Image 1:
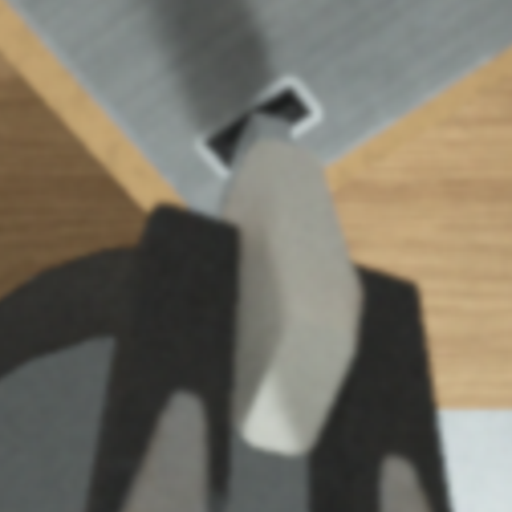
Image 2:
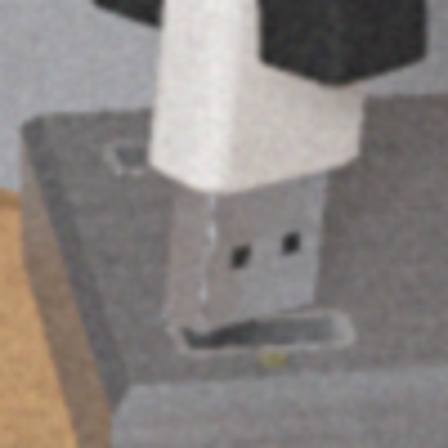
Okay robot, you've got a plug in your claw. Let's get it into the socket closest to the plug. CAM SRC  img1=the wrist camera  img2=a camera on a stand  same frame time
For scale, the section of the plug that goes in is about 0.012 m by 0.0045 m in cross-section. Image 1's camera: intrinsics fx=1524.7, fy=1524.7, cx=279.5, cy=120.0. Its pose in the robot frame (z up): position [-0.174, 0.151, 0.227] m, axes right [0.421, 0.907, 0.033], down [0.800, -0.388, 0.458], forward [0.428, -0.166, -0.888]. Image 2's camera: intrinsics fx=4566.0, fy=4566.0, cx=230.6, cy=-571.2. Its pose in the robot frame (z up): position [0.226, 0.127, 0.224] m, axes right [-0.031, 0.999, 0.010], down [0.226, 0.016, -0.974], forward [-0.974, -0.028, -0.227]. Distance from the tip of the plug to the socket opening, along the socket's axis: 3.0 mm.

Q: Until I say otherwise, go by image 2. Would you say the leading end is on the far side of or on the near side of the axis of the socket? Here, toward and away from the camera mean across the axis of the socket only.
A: Near side

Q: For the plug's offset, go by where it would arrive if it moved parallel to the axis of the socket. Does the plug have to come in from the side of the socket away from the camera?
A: No

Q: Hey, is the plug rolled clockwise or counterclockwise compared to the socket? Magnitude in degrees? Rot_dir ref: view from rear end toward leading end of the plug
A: 33° counterclockwise

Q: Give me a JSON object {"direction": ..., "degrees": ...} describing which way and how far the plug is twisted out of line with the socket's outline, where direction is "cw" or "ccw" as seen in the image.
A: {"direction": "ccw", "degrees": 33}

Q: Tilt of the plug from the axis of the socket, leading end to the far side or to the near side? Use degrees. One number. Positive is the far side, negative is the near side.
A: -1

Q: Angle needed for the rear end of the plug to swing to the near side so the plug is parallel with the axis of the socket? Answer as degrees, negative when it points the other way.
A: 1

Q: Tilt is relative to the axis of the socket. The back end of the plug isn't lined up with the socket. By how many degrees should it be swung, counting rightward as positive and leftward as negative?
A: -5°

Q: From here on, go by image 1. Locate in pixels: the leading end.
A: [253, 163]

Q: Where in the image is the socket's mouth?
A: [258, 128]

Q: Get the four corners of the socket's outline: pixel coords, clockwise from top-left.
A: [201, 142], [290, 83], [315, 113], [227, 171]

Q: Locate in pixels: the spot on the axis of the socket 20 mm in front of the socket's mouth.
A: [262, 220]

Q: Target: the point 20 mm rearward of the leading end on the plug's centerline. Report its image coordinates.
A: [270, 250]

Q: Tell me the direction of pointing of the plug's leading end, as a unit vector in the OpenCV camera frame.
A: [-0.10, -0.40, 0.91]

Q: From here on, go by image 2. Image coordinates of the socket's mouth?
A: [262, 333]

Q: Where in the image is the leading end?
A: [238, 309]

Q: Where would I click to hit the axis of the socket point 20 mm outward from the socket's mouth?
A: [265, 89]

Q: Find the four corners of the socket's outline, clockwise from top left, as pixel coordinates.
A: [179, 325], [334, 316], [345, 341], [188, 351]

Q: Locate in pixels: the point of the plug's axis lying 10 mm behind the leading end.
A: [251, 186]

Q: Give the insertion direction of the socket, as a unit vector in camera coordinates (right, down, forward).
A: [-0.01, 0.97, 0.23]

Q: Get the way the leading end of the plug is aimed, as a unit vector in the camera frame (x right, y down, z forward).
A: [-0.10, 0.97, 0.20]

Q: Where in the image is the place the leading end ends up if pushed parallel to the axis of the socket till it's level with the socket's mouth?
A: [237, 345]

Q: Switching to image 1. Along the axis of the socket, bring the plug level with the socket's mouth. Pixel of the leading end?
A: [252, 151]
